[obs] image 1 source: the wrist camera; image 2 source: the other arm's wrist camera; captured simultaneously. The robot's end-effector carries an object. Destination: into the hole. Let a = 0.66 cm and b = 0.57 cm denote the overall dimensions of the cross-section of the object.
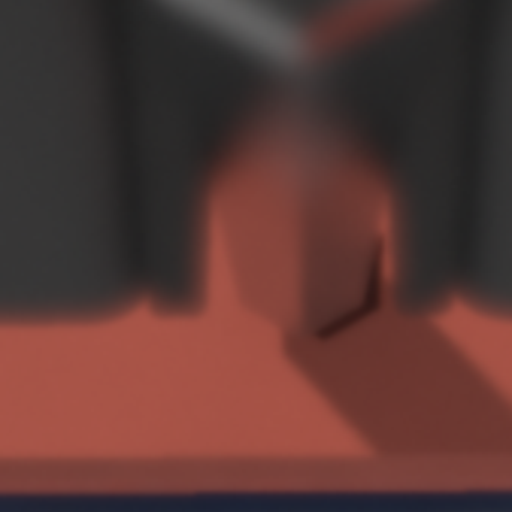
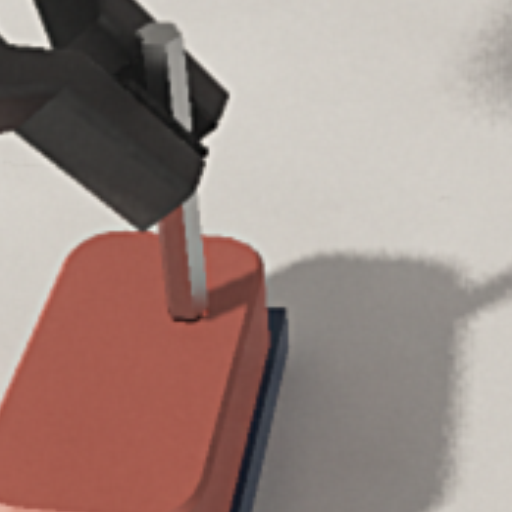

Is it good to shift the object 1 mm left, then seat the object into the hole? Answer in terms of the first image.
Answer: No. That move goes the wrong way. Shift the object 1 mm right. Then guide it straight in.
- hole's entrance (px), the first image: (323, 270)
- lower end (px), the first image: (300, 271)
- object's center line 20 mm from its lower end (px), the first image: (299, 185)
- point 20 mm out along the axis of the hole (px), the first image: (329, 186)
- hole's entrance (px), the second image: (188, 310)
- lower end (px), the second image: (187, 308)
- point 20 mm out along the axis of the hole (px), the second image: (177, 205)
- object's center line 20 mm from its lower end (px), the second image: (176, 202)
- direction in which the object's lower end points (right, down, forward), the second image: [0.06, 0.83, 0.56]
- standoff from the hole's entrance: 1 mm
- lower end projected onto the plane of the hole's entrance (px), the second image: (188, 314)
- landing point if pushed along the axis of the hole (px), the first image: (300, 276)
